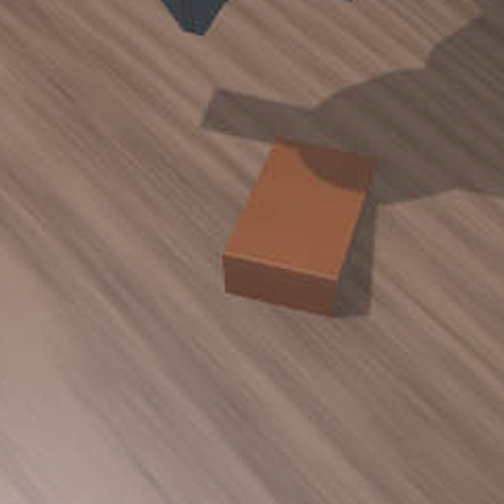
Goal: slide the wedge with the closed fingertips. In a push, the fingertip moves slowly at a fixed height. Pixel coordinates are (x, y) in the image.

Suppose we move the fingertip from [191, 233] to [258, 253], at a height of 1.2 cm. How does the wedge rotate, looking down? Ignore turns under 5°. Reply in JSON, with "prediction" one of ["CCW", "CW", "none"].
{"prediction": "CCW"}
